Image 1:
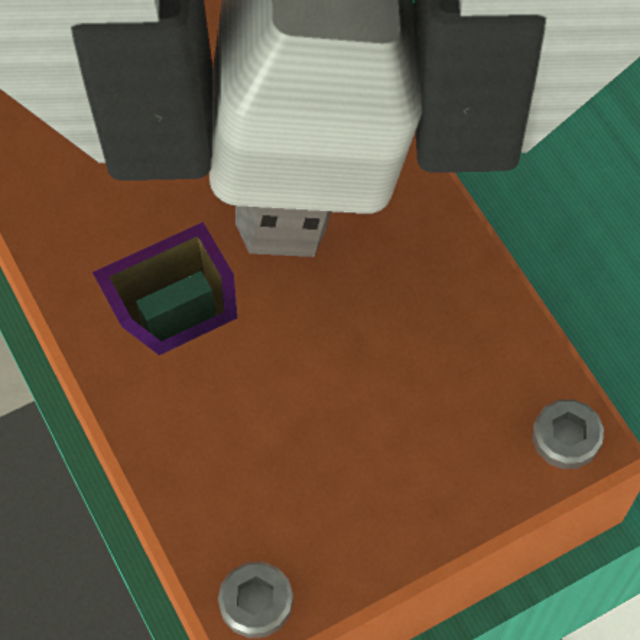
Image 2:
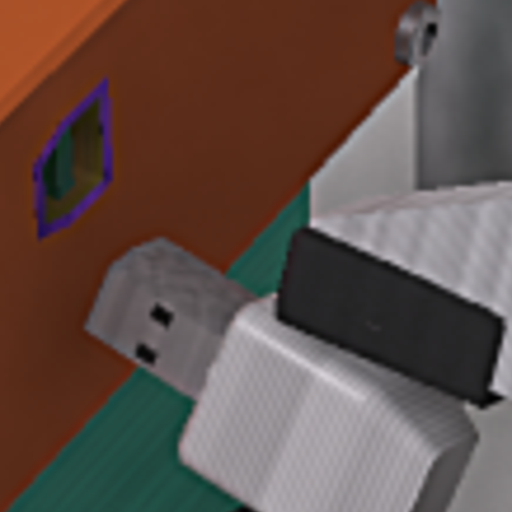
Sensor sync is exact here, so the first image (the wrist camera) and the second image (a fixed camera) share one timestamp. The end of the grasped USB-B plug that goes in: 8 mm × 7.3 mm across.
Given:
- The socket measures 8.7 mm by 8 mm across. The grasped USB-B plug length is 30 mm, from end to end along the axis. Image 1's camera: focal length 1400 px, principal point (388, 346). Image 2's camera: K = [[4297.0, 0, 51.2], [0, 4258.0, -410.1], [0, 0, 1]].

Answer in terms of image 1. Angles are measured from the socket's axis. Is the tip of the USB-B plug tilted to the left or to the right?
The tip is tilted to the left.
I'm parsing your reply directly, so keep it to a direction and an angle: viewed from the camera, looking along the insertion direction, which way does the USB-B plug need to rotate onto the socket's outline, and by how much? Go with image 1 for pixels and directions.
counterclockwise 27°
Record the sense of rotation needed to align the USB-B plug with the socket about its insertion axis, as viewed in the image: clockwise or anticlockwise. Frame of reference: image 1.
anticlockwise
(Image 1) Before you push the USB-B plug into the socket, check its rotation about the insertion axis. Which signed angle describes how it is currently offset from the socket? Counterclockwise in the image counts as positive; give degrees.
-27°
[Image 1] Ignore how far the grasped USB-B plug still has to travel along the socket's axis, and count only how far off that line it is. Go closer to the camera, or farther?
Closer.
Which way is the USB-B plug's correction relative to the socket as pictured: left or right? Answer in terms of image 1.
Left
